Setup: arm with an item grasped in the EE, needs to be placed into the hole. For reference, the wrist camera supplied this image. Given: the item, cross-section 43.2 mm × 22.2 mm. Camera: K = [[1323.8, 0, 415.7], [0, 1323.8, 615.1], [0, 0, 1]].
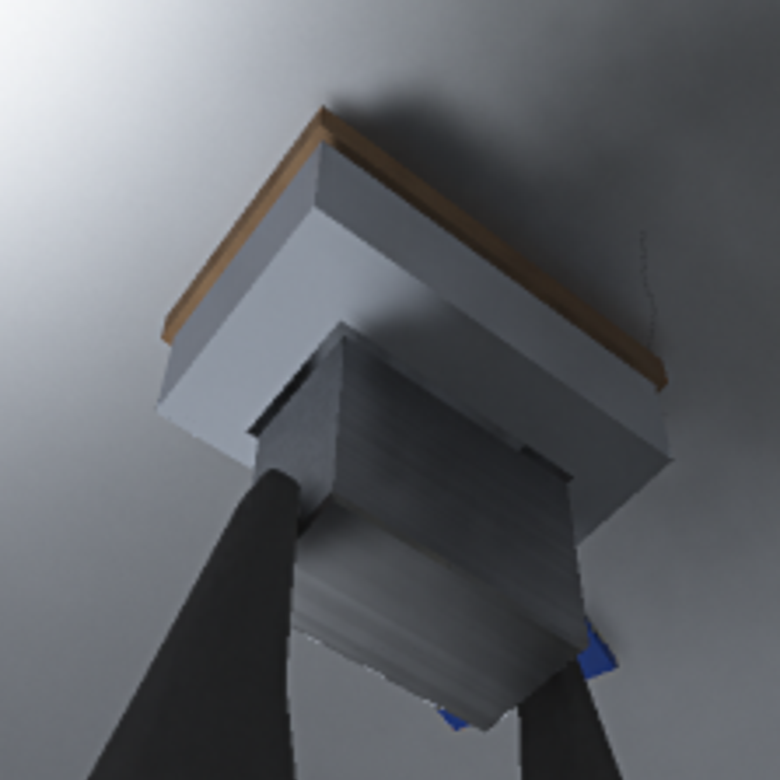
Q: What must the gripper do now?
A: It's lined up and straight, so slide it straight in.
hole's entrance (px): [412, 455]
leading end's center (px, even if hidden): [415, 457]
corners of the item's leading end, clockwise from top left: [345, 338], [560, 481], [476, 560], [265, 432]
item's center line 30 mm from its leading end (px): [415, 585]
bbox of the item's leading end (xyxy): [265, 338, 560, 560]
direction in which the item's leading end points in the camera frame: [0.00, -0.68, 0.74]
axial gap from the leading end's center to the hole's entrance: 1.4 mm
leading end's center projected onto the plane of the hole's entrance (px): [415, 452]
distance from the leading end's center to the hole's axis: 0.7 mm
